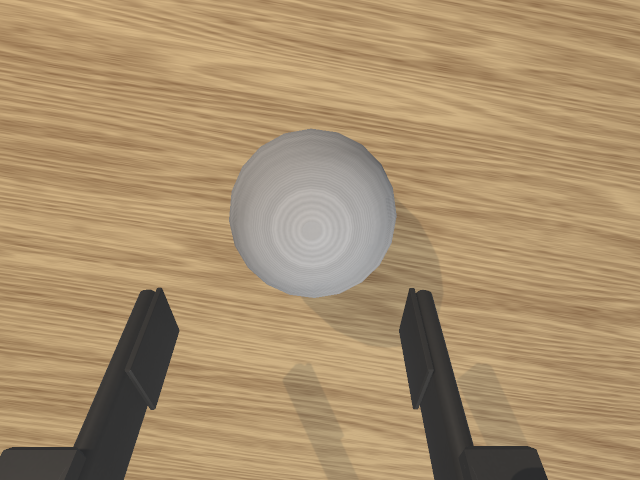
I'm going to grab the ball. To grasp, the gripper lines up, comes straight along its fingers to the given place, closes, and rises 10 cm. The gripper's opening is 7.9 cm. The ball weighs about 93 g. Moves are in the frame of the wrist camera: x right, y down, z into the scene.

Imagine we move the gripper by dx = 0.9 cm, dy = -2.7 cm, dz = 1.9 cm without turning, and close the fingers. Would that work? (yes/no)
yes
